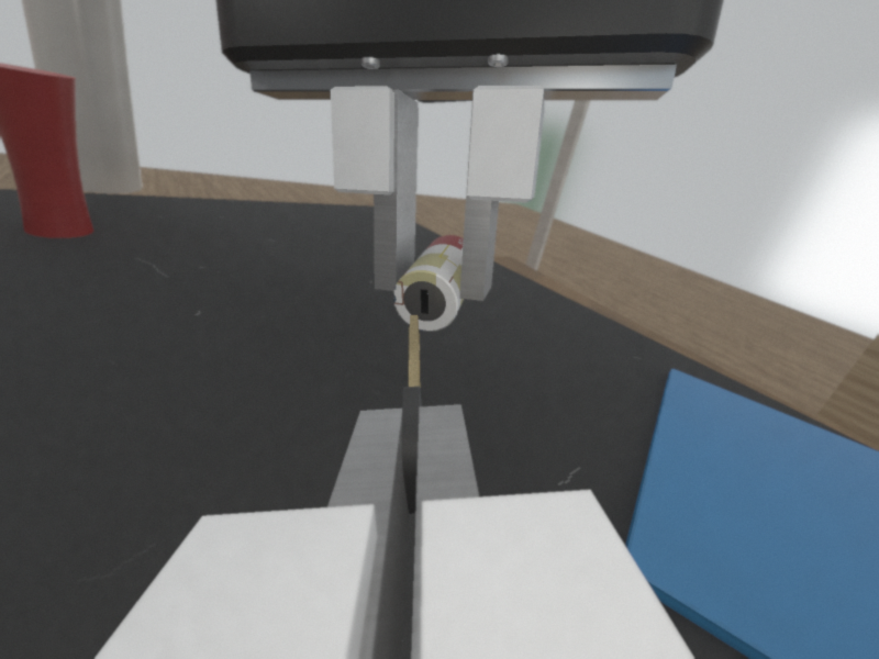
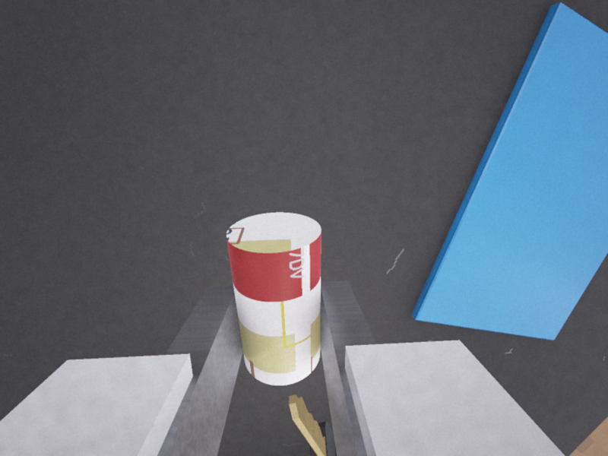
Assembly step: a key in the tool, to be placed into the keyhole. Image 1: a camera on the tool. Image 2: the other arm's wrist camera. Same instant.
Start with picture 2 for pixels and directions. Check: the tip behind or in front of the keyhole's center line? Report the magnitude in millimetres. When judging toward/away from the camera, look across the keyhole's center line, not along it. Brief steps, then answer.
Picture 2: tip at (292, 399), keyhole at (282, 352)
Picture 1: tip at (414, 321), keyhole at (424, 301)
Let g be the gap along the axis, d the offset away from picture 2's camera, and s the offset to the right in picture 2
s ≈ 2.0 mm
In picture 2 it looks 13.0 mm out along the axis: 0.67 g - 0.75 d + 0.01 s = 13.0
In picture 1 it looks 5.9 mm out along the axis: 0.51 g + 0.77 d - 0.4 s = 5.9
Solving: g = 16.7 mm, d = -2.4 mm
Answer: 2.4 mm in front
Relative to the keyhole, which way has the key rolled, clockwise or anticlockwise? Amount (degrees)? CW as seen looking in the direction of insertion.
2° anticlockwise
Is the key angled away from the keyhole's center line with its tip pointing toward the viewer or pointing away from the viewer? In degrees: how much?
5° toward
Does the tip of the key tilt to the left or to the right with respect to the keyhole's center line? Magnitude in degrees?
18° left
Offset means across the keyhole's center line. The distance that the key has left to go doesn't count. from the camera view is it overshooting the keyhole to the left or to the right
to the right
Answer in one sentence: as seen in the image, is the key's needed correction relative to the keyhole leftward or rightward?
Its needed correction is leftward.
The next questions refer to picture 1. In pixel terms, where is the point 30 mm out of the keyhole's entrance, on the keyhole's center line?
(390, 352)
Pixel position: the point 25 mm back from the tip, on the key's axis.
(414, 383)
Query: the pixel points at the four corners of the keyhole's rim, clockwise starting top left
(420, 288), (428, 289), (428, 314), (420, 313)
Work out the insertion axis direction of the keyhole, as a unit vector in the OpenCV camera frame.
[0.25, -0.48, 0.84]
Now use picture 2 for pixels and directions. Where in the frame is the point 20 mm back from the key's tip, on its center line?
(312, 429)
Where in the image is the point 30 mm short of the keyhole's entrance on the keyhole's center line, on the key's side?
(287, 419)
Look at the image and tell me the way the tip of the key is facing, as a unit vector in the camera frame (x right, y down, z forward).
[-0.31, -0.81, -0.50]
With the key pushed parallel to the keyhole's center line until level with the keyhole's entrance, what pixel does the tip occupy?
(290, 359)
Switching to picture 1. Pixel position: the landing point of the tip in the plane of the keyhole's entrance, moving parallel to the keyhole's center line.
(431, 296)
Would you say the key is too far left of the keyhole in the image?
No
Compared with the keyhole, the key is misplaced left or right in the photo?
Right
